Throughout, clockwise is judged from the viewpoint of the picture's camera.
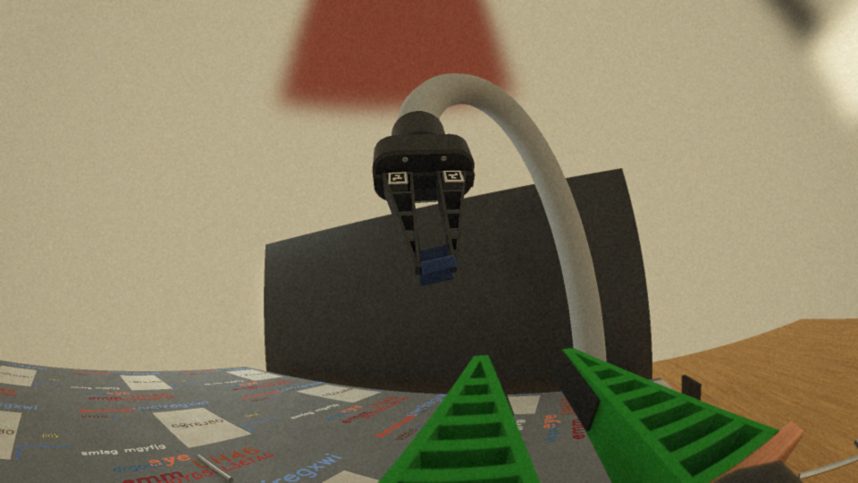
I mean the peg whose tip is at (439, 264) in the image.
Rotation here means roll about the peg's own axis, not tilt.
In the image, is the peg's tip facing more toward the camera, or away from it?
toward
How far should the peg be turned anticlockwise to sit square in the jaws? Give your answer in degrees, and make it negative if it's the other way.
-9
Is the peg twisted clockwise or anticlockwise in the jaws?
anticlockwise
